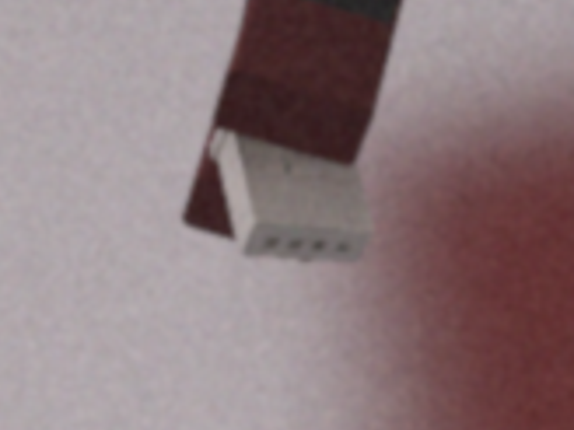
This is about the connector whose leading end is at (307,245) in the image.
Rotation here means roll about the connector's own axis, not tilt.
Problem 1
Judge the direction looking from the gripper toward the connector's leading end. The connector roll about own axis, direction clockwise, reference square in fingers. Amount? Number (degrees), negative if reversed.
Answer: -4
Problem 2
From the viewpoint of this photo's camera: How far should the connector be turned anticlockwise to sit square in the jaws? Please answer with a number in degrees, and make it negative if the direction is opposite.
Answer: +4
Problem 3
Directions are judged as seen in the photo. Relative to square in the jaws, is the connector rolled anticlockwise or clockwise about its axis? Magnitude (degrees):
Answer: 4° clockwise
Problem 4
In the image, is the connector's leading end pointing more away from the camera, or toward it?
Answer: toward
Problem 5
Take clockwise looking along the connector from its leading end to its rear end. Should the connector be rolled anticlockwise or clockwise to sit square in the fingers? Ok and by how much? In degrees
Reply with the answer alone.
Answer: 4° anticlockwise
